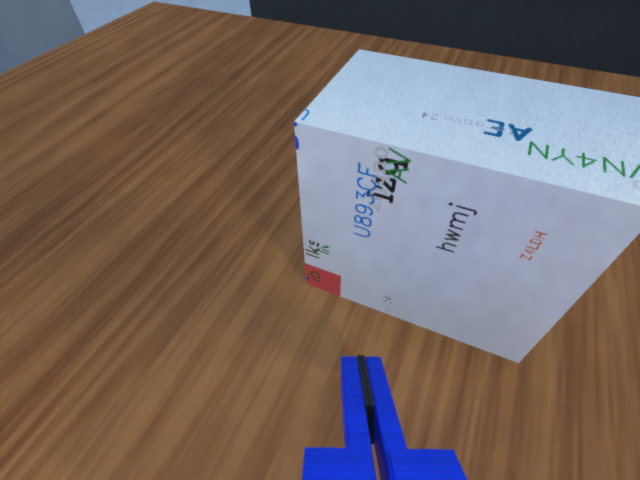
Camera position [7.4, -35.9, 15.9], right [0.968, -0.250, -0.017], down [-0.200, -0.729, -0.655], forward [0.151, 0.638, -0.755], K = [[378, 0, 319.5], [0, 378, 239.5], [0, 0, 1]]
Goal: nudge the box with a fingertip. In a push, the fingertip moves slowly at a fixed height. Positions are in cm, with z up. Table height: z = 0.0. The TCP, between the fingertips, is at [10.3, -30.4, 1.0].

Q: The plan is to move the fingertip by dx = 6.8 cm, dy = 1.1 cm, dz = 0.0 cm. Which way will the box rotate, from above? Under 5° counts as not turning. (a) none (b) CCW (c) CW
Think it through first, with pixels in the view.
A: The push goes from [360, 370] to [497, 308].
In the view, it goes mostly right.
The center of mass is at [440, 209]. Projected to the push's height, it's at [424, 261].
The push's line passes below the center of mass.
Pushing right, below the center of mass, turns it counterclockwise.
Answer: b

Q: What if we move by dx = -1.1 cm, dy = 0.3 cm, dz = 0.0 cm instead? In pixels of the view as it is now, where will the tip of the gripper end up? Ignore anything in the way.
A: [332, 370]

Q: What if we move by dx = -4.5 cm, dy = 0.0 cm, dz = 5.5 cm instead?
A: [215, 332]

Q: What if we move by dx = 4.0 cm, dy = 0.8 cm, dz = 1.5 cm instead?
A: [451, 311]
